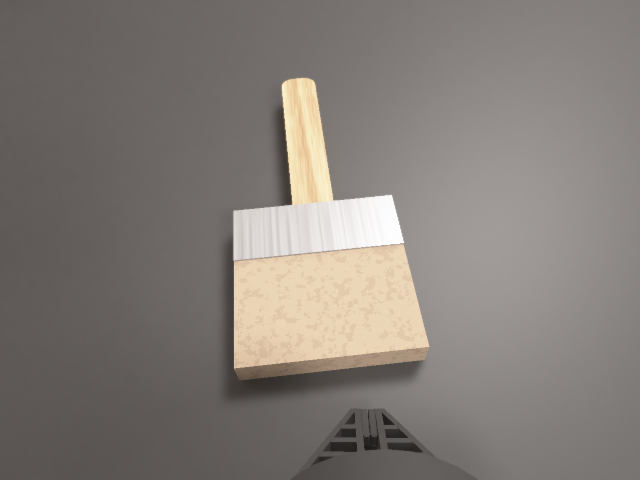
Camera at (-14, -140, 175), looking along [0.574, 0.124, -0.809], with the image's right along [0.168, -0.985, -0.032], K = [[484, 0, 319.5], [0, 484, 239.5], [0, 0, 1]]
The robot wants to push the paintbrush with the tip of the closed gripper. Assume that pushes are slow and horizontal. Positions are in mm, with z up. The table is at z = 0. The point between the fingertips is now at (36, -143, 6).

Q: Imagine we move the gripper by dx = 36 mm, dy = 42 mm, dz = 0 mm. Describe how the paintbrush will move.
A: It slides, and turns clockwise by about 15° (seen from above).
